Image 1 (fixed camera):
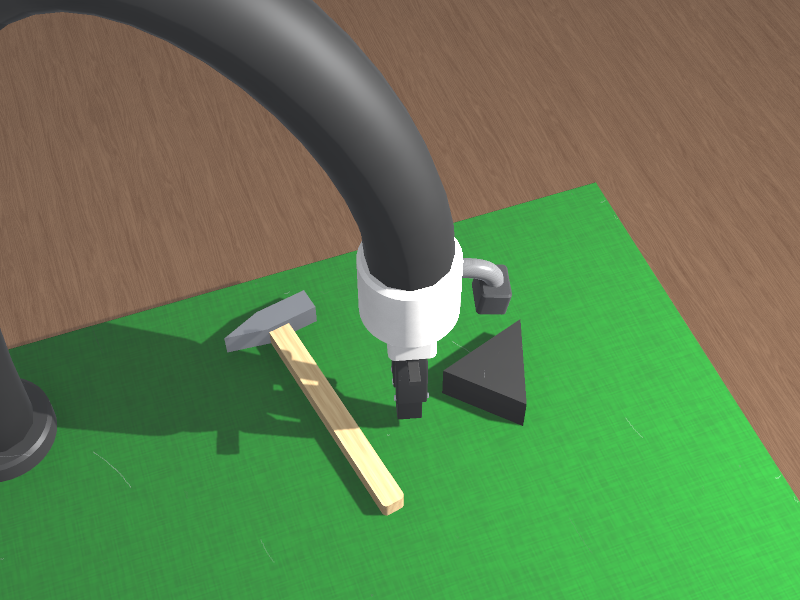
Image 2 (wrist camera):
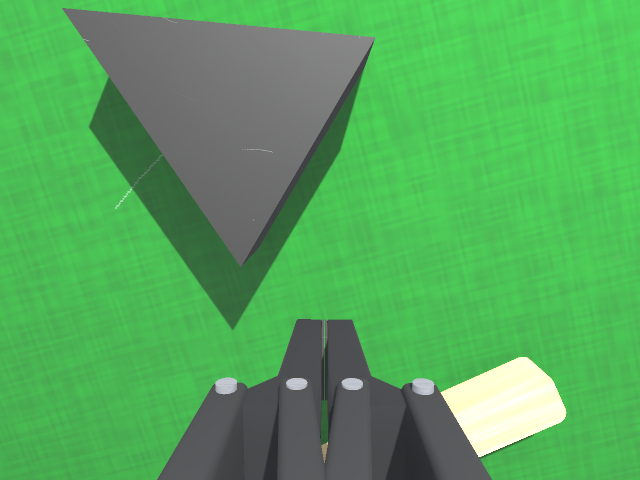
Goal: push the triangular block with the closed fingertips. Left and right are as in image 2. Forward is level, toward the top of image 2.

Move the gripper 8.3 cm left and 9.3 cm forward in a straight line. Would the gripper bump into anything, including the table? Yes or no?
Yes
